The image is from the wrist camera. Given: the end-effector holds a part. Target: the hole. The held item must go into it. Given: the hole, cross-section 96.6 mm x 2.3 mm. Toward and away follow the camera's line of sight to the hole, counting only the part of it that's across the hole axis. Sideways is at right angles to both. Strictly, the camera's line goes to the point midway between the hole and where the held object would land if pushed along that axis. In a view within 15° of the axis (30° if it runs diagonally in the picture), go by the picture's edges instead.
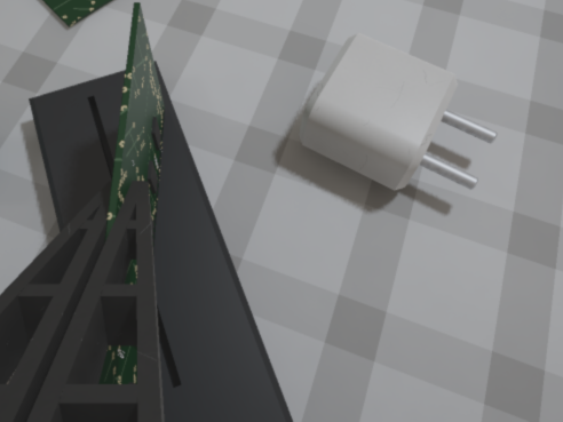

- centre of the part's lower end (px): (151, 249)
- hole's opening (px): (128, 222)
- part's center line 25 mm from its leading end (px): (136, 220)
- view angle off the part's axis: 19 deg
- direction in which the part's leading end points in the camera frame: [-0.01, 0.46, 0.89]
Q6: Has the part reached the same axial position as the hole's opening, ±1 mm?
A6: yes
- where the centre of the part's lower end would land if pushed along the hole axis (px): (151, 250)
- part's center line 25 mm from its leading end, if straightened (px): (136, 219)
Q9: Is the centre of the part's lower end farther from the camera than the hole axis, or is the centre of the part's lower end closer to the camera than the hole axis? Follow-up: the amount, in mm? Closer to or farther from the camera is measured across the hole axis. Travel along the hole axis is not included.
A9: 11.2 mm closer
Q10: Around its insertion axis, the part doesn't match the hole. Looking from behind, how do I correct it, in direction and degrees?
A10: Counter-clockwise by 21°
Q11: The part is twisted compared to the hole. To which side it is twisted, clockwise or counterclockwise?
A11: Clockwise
